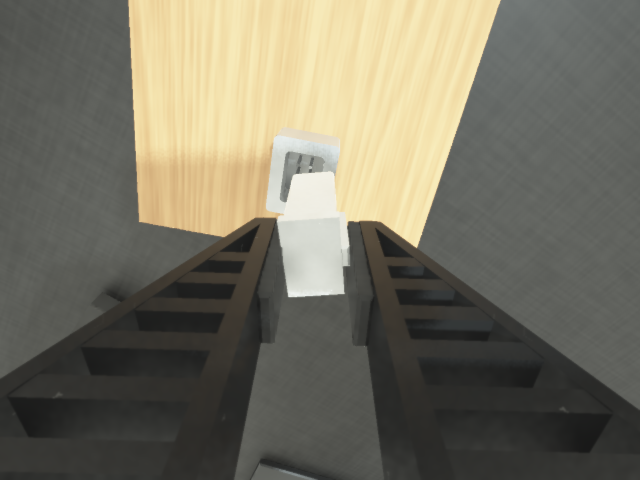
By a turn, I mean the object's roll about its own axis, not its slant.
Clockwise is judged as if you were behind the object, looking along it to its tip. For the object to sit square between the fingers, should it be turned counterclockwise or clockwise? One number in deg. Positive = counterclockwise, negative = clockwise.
-6
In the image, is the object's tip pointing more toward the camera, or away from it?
away
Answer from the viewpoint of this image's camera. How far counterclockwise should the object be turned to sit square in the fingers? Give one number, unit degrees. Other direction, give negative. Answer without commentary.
-6
